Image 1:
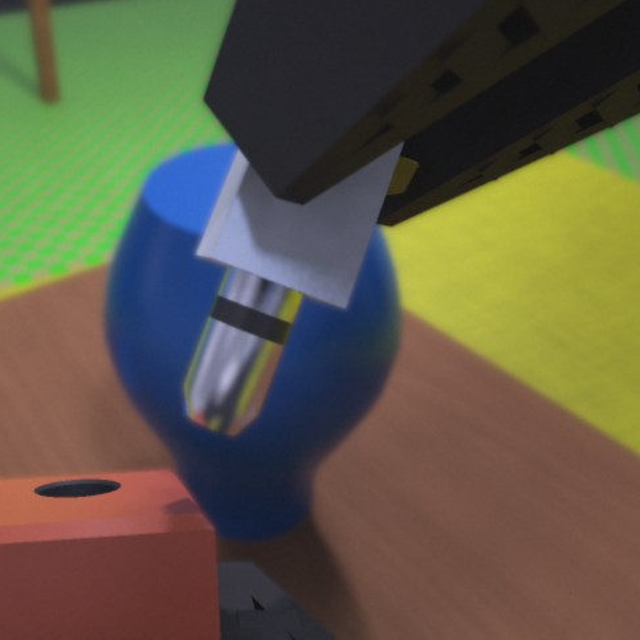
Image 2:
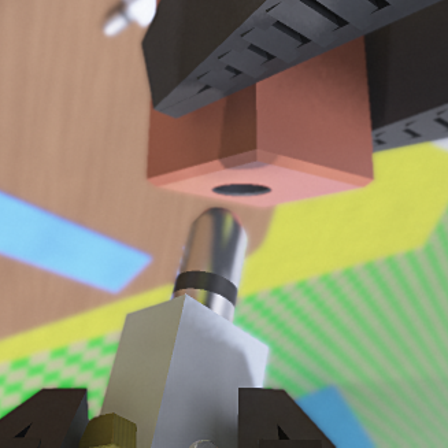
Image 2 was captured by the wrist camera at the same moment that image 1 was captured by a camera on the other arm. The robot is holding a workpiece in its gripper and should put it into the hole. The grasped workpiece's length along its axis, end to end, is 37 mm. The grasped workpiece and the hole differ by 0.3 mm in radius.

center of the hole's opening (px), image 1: (77, 487)
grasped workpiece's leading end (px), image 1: (211, 423)
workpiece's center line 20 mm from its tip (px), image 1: (291, 211)
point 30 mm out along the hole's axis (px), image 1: (71, 185)
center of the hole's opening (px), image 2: (241, 190)
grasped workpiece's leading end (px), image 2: (221, 218)
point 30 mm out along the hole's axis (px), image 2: (242, 436)
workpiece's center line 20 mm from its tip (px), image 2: (183, 394)
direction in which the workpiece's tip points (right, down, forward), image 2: [0.18, -0.68, 0.71]
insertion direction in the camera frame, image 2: [0.00, -0.91, 0.41]
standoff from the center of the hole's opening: 0.64 cm
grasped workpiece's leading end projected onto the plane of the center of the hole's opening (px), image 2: (221, 164)
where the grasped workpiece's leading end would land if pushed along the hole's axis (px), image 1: (214, 500)
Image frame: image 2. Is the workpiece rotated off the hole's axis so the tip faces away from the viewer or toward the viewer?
away
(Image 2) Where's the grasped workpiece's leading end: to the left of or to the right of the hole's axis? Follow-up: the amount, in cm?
left, 0.26 cm
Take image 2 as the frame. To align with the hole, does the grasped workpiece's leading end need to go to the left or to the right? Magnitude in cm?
right, 0.26 cm
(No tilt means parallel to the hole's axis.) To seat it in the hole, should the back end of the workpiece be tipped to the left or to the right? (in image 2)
right
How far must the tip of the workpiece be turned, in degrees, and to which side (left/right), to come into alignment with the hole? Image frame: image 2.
10 degrees, left
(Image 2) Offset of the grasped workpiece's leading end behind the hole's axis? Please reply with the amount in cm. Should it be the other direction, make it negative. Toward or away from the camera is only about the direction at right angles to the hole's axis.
-1.45
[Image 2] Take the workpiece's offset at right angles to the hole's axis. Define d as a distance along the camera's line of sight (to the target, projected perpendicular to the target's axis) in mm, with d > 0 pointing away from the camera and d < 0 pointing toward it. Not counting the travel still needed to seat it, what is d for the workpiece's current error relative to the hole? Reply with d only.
-14.5
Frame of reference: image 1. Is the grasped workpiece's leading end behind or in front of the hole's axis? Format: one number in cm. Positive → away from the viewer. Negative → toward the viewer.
-0.78
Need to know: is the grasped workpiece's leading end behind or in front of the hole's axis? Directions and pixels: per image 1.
in front
